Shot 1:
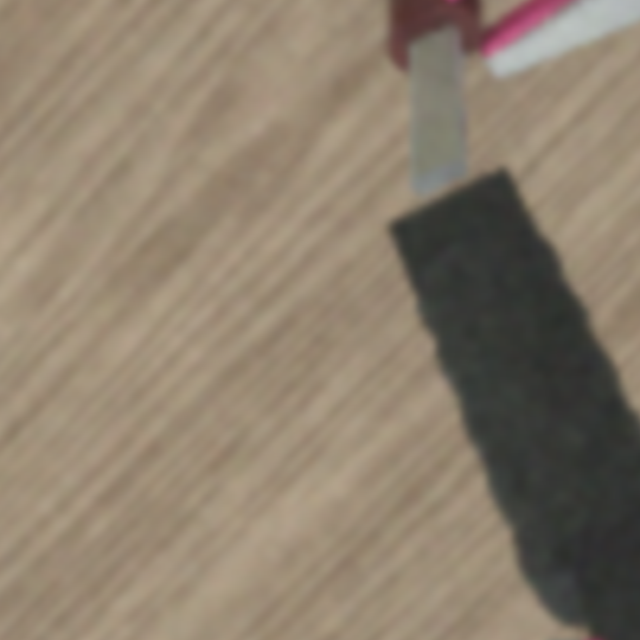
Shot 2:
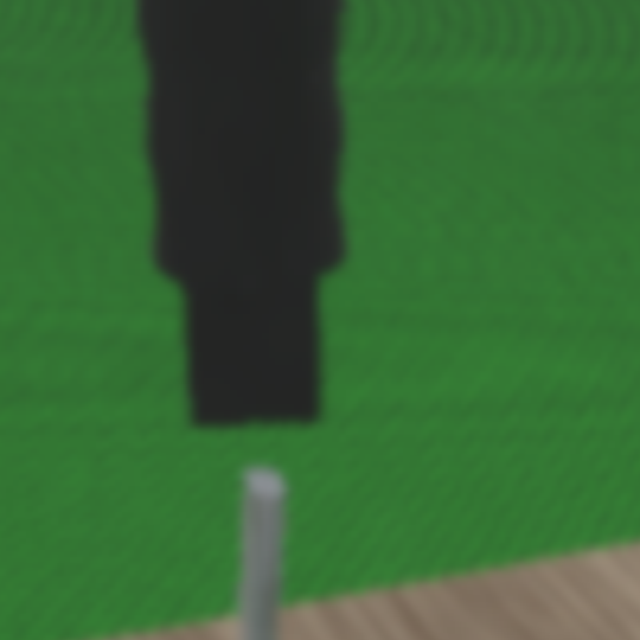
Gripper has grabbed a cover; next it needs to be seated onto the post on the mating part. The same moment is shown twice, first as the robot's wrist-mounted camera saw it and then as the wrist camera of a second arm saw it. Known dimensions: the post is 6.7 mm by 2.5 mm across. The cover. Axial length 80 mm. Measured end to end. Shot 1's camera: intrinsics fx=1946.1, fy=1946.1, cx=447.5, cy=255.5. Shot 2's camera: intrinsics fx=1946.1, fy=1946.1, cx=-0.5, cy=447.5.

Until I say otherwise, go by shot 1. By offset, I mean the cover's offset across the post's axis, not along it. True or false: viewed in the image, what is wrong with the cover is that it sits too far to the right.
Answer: True
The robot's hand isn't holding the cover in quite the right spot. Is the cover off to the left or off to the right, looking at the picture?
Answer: It's off to the right.
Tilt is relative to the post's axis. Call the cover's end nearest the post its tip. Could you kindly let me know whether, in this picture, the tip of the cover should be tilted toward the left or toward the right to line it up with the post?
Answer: The tip should be tilted toward the right.
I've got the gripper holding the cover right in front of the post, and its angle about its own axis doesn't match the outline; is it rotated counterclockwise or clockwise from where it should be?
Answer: It's rotated 6.2° clockwise from where it should be.
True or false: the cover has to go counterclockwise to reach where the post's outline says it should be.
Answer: True.
